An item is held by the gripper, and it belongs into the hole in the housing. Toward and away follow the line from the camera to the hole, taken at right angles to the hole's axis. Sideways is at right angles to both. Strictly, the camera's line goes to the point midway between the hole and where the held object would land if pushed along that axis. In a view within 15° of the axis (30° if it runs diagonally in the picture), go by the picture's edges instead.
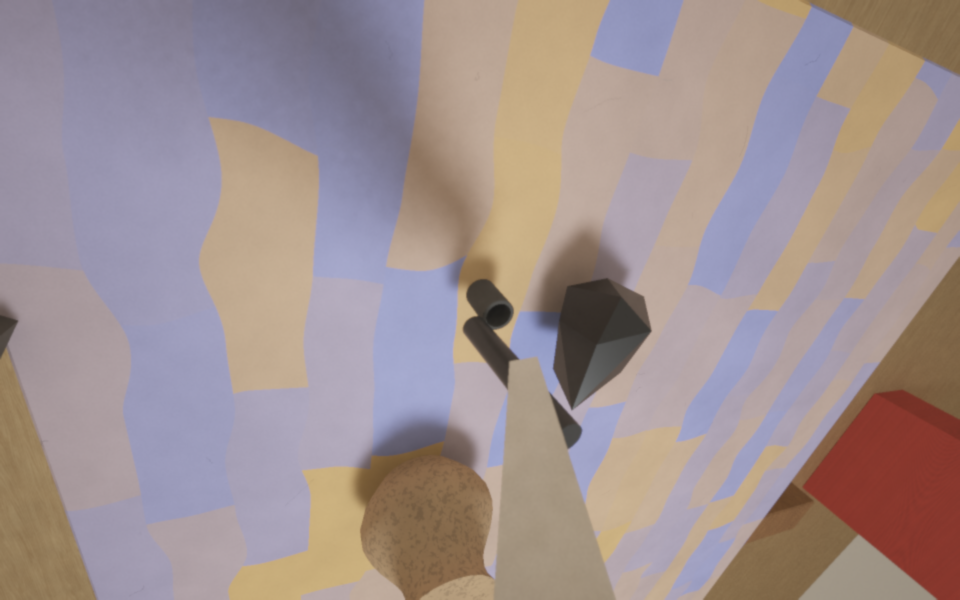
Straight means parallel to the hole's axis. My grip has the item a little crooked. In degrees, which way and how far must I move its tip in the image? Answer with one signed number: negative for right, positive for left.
-4°

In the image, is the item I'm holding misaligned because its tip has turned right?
No

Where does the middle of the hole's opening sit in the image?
(498, 315)

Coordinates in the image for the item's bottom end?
(473, 326)

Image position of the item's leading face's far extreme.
(479, 334)

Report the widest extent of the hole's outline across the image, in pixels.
27

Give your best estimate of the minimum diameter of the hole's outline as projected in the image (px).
21

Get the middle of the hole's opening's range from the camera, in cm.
18.9 cm

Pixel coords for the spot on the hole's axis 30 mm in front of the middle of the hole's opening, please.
(527, 351)

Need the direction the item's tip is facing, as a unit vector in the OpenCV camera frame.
[-0.40, -0.44, 0.81]

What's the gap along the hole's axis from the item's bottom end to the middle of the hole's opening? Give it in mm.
0.6 mm

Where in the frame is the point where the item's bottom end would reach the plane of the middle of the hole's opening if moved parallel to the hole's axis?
(473, 326)
